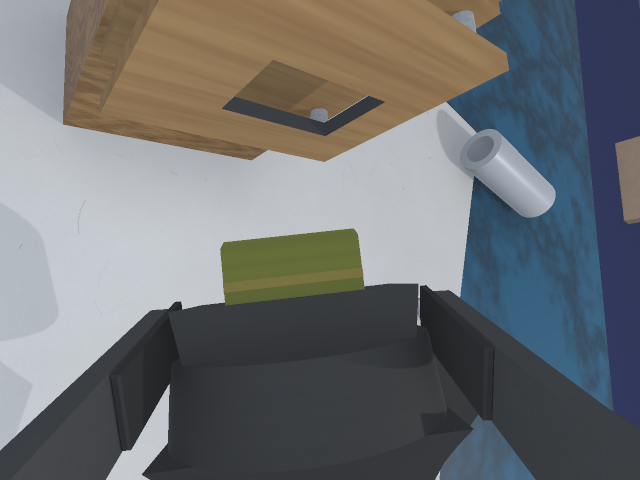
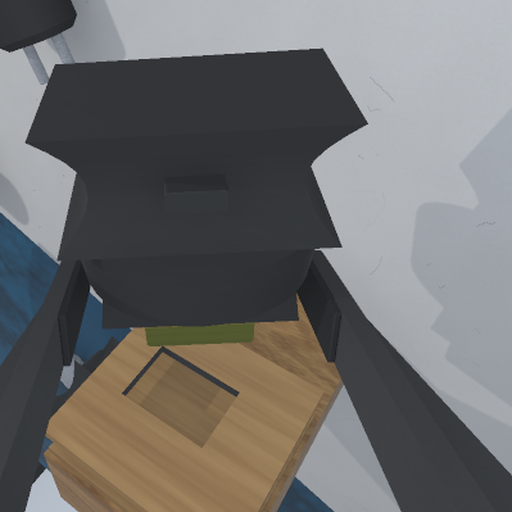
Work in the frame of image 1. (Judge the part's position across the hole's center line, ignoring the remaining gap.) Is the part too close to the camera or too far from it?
Too far

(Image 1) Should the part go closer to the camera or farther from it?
Closer

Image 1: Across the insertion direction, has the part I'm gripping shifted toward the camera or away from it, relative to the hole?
It has shifted away from the camera.

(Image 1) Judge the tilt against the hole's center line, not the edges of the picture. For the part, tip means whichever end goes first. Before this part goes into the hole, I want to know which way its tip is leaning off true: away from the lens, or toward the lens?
Toward the lens

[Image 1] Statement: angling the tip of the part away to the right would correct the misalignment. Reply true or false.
true

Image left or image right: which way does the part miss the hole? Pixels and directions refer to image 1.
Image left

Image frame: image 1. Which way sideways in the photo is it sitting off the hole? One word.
left
